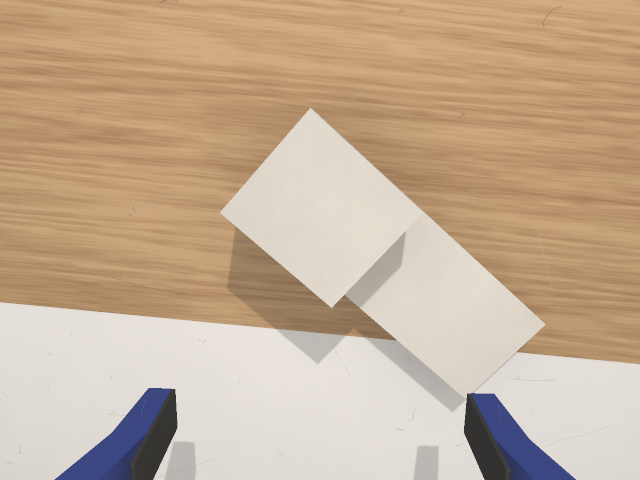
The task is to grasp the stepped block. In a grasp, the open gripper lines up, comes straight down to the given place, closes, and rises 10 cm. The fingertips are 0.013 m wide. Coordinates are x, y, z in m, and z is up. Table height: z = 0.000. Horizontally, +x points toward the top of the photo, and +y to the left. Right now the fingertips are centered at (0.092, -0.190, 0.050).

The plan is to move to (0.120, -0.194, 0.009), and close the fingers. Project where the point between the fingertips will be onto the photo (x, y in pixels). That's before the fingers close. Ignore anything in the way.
(332, 280)

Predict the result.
A finger hits the stepped block on the way in.
